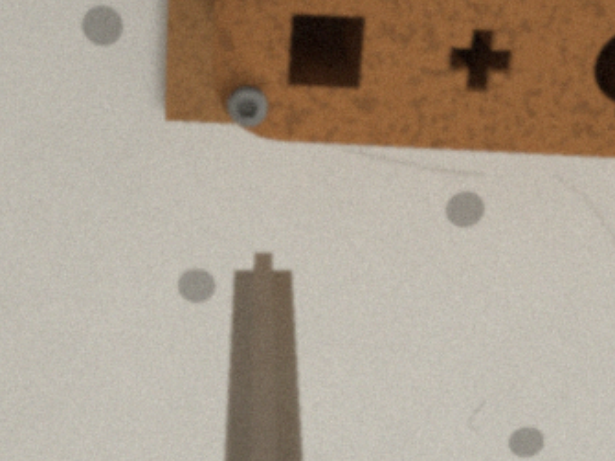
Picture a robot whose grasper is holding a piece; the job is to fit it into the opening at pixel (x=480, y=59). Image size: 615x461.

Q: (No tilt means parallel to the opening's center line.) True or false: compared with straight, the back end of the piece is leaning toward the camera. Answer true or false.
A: false
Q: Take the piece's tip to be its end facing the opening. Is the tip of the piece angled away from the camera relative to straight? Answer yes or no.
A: no
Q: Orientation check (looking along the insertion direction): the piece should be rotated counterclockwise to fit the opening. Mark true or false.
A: False
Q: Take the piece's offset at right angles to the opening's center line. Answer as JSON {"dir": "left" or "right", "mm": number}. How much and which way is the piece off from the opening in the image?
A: {"dir": "left", "mm": 39.5}
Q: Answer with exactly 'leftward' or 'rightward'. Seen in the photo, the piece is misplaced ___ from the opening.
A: leftward
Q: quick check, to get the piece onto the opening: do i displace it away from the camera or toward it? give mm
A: toward the camera, 18.0 mm
